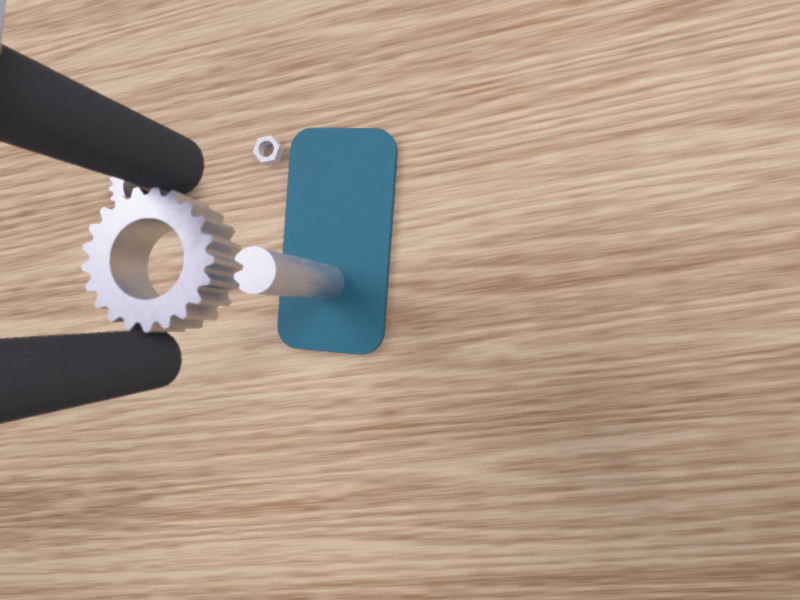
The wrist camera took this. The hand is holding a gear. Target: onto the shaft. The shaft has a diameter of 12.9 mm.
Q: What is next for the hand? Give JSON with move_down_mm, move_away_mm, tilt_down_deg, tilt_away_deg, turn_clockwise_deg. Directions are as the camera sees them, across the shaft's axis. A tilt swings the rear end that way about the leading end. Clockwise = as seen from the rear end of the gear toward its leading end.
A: {"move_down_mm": -1.6, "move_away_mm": 0.7, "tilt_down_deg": 2, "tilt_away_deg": 1, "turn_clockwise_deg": 0}
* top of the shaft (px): [253, 270]
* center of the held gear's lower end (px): [181, 265]
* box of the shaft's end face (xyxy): [231, 246, 275, 293]
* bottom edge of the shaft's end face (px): [249, 293]
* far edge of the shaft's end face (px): [232, 266]
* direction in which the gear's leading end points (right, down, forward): [0.18, 0.05, 0.98]
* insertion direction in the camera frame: [0.20, 0.02, 0.98]
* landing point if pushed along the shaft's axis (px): [254, 276]
